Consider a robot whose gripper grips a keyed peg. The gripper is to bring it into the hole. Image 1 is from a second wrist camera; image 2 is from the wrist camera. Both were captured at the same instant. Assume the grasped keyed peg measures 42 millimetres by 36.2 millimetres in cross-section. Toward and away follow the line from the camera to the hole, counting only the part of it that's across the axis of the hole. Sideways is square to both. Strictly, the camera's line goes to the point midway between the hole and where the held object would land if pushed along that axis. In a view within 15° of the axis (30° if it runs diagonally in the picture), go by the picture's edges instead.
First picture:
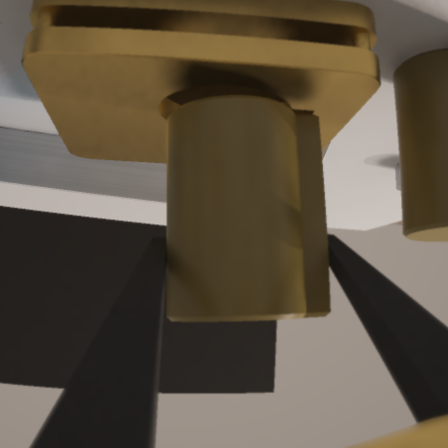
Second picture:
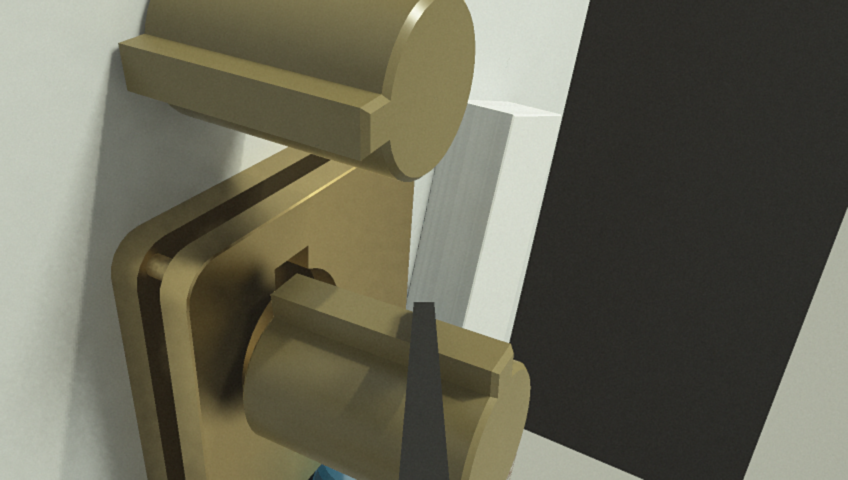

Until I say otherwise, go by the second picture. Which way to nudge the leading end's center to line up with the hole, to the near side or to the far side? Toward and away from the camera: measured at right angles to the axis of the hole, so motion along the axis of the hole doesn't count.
far side

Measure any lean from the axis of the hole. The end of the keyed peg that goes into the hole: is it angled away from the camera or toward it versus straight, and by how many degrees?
Away from the camera, 2°

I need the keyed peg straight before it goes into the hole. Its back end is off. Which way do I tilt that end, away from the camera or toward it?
Away from the camera.

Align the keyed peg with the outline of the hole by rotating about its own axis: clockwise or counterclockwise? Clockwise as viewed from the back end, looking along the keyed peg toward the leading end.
clockwise

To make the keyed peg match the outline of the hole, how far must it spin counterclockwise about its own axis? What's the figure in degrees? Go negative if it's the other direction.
-2

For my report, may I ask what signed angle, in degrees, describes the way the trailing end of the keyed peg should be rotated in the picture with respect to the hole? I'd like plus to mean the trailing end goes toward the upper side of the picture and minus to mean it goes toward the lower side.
-2°

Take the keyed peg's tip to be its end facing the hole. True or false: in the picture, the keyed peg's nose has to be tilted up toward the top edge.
True

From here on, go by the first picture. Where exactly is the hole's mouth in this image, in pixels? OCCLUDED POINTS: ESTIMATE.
[225, 112]

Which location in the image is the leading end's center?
[231, 118]

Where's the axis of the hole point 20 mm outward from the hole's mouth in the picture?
[223, 177]

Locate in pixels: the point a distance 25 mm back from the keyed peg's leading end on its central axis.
[234, 206]

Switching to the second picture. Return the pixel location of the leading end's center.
[289, 363]

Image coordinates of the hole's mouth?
[294, 342]

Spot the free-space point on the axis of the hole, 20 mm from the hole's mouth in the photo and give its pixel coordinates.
[360, 370]

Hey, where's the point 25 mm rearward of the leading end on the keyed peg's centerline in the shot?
[378, 398]

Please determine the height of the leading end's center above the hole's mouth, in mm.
4.8 mm

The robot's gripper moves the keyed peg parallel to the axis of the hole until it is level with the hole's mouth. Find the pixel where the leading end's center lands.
[274, 356]

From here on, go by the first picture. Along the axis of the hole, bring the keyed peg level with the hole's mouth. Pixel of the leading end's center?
[231, 102]
